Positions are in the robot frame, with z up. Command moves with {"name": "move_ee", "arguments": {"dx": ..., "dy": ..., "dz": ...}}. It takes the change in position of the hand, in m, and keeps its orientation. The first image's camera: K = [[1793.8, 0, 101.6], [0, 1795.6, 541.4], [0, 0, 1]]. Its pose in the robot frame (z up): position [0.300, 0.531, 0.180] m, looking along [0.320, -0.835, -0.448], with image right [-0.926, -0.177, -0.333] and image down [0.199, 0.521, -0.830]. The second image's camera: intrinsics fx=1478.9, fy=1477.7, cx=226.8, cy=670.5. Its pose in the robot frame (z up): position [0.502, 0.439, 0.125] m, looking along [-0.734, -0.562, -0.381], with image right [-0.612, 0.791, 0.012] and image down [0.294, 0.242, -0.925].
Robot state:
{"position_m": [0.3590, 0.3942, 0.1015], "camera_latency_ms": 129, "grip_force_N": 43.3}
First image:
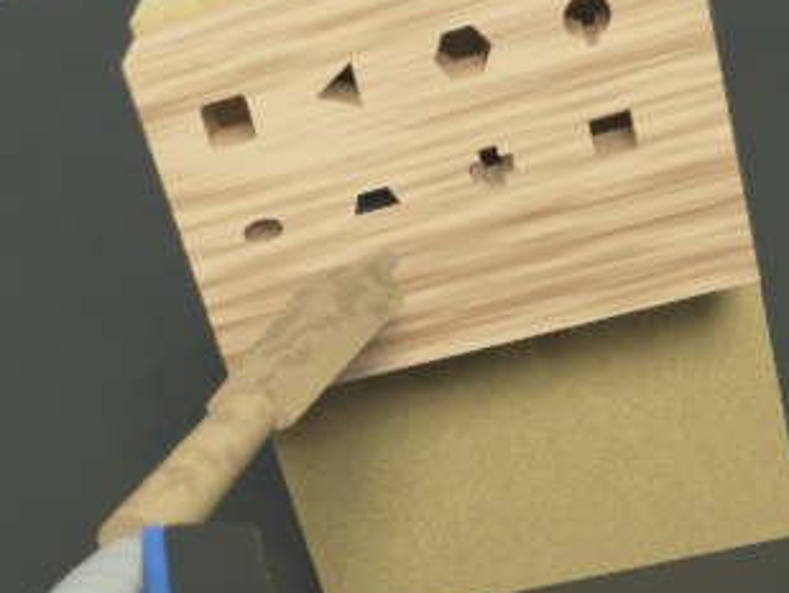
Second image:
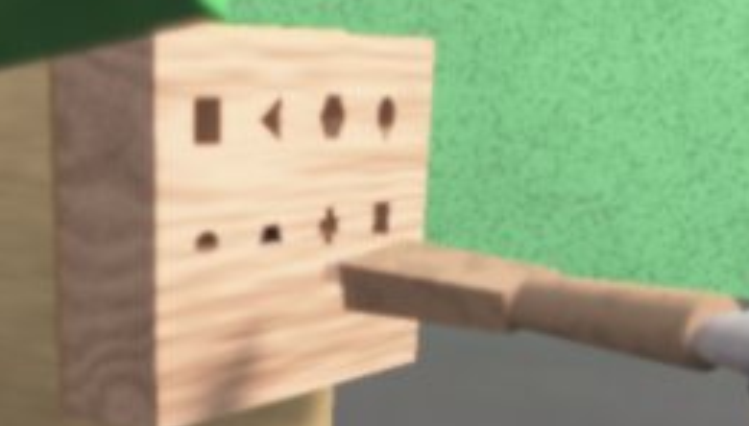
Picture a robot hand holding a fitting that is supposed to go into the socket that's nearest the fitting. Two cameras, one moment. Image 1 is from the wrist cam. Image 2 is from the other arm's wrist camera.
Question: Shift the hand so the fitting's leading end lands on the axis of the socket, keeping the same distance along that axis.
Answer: {"name": "move_ee", "arguments": {"dx": -0.0001, "dy": 0.0000, "dz": 0.0036}}
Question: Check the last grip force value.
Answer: 43.3 N
